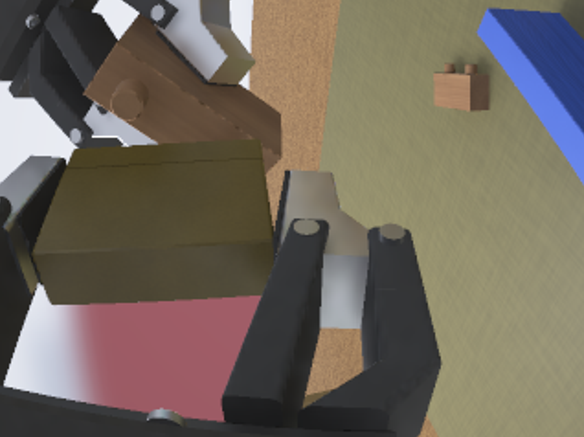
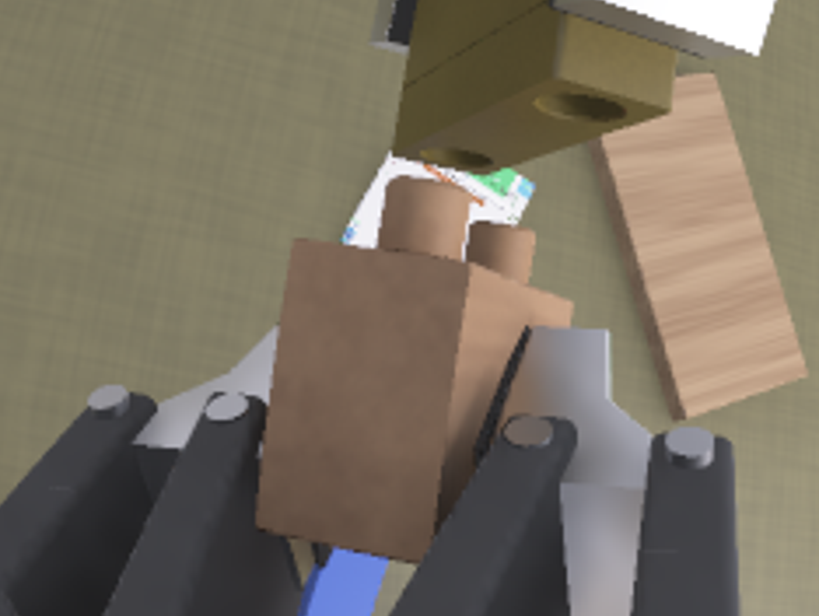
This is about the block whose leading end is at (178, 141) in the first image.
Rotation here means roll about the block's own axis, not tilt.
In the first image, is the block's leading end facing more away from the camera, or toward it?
Toward

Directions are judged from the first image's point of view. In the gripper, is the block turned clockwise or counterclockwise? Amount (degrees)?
0°
